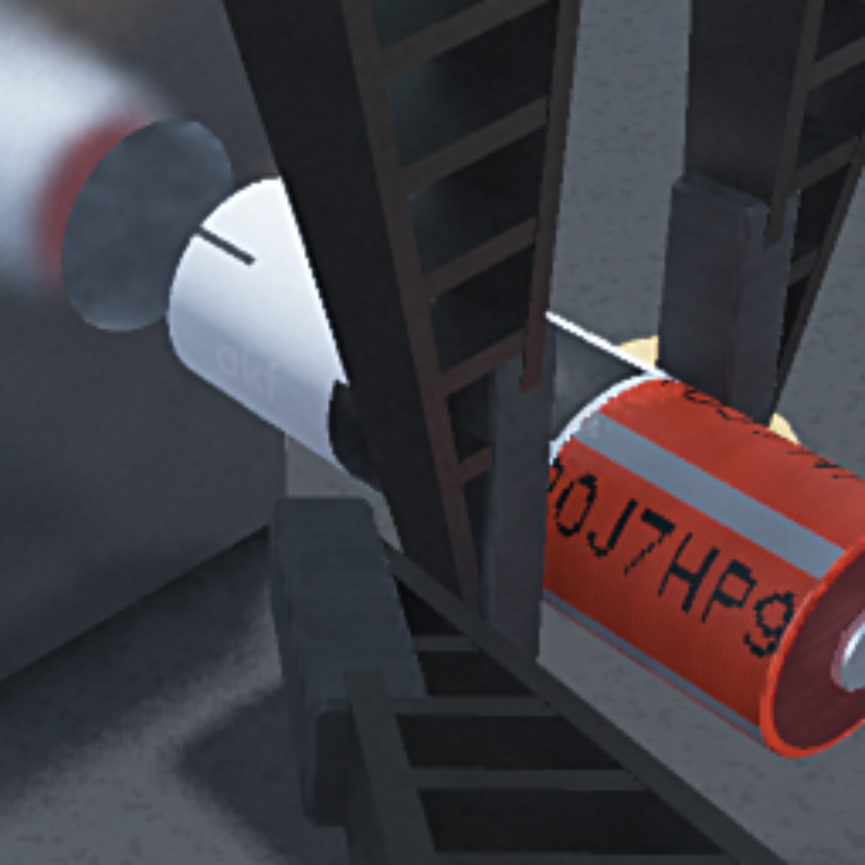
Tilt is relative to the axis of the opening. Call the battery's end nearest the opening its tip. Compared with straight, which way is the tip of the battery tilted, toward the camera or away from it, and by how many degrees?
Away from the camera, 2°
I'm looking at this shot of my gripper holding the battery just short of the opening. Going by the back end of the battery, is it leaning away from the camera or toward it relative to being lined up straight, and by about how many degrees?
Toward the camera, 2°
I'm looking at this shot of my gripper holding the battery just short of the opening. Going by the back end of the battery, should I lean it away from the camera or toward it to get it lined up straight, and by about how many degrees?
Away from the camera, 2°
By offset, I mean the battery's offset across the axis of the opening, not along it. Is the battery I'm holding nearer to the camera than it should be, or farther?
It's farther than it should be.
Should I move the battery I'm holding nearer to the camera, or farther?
I should move it nearer.
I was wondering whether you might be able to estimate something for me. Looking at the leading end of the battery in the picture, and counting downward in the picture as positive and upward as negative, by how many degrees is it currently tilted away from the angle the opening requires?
-2°
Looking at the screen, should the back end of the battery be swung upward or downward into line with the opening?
upward
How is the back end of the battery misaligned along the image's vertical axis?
Tilted down
